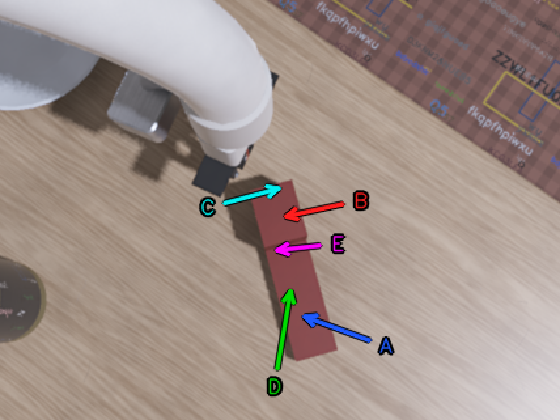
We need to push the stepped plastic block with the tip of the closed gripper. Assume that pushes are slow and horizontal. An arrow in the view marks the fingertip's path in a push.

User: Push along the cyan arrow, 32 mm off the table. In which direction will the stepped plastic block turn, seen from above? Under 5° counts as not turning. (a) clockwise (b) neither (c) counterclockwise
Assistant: a
